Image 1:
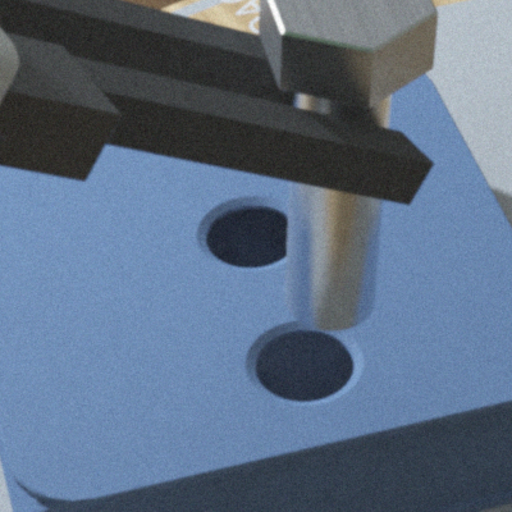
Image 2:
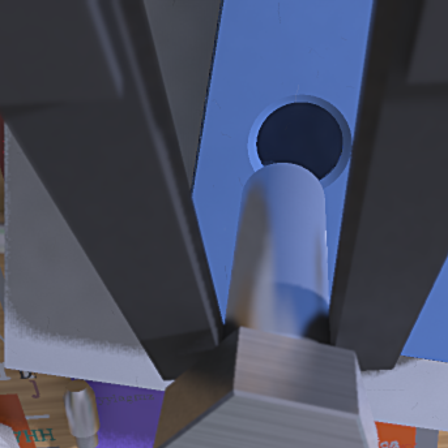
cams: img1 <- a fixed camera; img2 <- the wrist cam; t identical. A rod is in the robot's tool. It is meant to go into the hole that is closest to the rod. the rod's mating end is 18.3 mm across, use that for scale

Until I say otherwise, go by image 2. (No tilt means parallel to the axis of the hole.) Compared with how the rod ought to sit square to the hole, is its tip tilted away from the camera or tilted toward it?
Toward it

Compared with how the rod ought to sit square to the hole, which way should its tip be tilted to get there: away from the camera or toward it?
Away from the camera

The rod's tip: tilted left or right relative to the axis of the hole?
right

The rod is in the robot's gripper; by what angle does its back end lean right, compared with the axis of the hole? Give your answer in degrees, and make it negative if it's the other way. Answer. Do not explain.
-4

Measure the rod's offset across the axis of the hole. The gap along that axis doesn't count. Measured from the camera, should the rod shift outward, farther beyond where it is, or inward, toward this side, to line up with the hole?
Inward

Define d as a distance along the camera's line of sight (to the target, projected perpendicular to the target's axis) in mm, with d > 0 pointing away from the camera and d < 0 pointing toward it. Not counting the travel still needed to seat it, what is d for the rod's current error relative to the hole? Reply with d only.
3.4

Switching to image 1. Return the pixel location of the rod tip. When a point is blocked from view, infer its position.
[329, 304]

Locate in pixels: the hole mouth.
[304, 362]

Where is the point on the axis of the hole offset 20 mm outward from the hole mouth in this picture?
[300, 292]

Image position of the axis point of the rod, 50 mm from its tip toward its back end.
[340, 119]

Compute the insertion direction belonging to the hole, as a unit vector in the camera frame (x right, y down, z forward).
[0.07, 0.79, 0.61]

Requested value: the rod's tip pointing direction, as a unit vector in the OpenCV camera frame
[0.00, 0.77, 0.64]

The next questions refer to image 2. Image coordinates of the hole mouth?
[299, 146]

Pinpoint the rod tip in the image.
[283, 197]

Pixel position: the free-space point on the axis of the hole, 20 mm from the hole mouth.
[304, 182]

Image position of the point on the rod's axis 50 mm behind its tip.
[276, 339]

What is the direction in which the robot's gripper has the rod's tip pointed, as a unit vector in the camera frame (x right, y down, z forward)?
[0.03, -0.65, 0.76]

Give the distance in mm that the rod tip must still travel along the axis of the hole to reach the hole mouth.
18.5 mm

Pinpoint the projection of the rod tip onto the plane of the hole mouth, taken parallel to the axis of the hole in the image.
[280, 163]

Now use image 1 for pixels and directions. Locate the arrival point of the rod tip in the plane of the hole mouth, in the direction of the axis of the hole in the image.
[332, 369]

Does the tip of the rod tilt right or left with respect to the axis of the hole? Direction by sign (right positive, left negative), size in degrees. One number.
-4

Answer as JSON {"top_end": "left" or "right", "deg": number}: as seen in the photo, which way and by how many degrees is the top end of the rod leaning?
{"top_end": "right", "deg": 4}

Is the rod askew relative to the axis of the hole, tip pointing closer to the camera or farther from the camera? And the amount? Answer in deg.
farther, 2°

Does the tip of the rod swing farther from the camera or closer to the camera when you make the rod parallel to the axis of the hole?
closer
